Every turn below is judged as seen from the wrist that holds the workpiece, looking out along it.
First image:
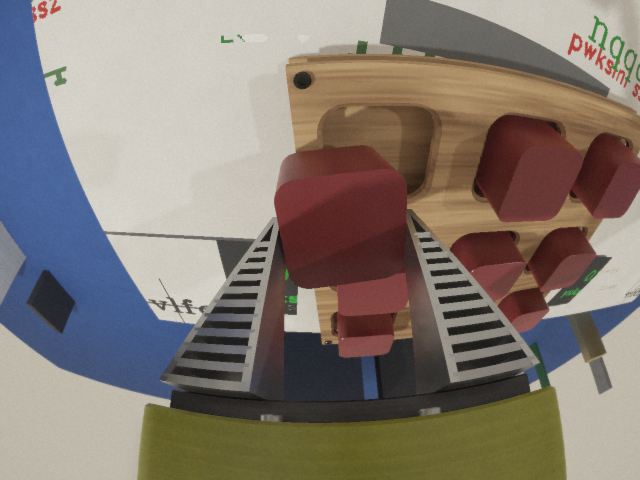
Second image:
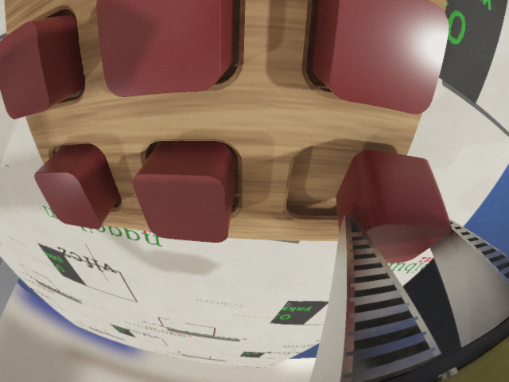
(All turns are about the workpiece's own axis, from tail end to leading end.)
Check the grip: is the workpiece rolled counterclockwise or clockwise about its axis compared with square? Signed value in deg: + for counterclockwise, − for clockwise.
1
